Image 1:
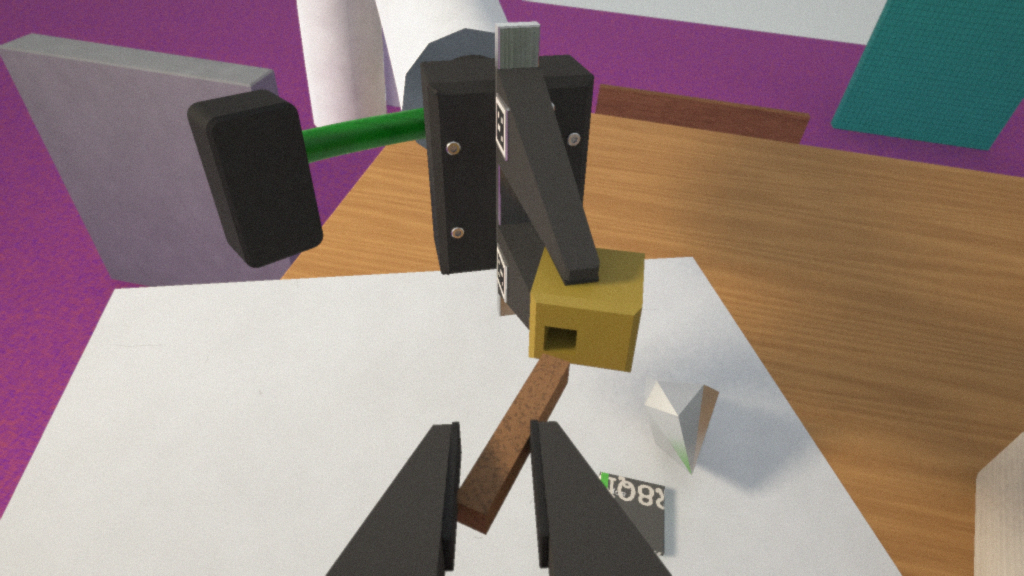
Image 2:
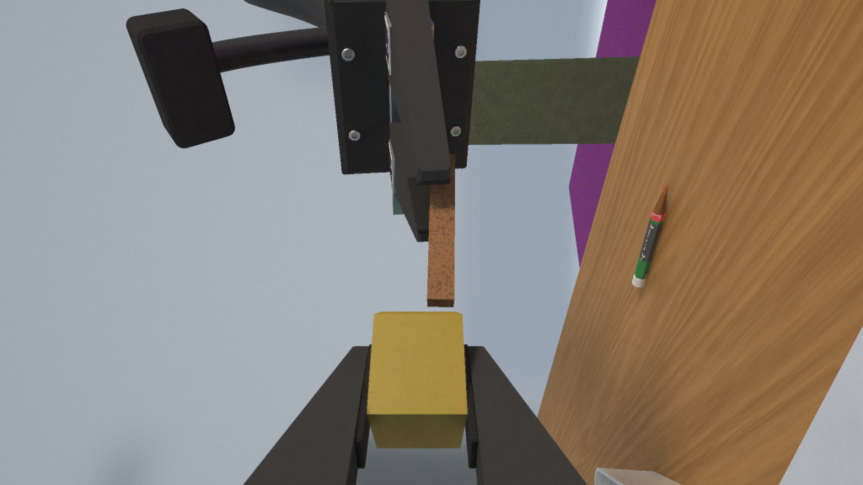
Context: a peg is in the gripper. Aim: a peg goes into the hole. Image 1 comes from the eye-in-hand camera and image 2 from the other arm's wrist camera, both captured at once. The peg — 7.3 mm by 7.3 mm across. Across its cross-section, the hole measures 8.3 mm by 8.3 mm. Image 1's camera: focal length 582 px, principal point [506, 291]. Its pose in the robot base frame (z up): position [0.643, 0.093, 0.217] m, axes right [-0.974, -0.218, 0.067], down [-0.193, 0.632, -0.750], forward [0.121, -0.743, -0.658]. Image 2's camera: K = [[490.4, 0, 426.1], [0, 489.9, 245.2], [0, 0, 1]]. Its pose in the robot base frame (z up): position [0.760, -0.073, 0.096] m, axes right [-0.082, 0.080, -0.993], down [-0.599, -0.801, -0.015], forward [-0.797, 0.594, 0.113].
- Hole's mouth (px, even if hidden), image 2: [426, 323]
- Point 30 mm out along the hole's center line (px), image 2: [426, 234]

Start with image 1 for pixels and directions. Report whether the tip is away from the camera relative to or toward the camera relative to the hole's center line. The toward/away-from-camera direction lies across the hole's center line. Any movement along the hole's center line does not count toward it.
Away
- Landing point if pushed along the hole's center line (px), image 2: [441, 323]
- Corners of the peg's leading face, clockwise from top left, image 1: [542, 353], [570, 362], [568, 382], [541, 373]
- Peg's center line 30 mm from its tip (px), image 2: [442, 205]
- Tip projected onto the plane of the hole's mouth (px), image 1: [558, 352]
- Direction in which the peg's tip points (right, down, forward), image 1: [0.43, -0.55, 0.72]
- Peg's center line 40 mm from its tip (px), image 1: [482, 494]
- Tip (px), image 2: [440, 303]
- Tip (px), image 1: [555, 368]
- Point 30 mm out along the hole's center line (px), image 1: [540, 429]
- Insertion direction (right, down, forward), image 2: [0.00, 0.80, -0.60]
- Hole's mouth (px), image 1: [559, 340]

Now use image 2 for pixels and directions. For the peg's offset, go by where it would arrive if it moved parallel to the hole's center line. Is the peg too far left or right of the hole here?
right

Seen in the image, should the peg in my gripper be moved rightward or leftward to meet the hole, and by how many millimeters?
Leftward, 4 mm
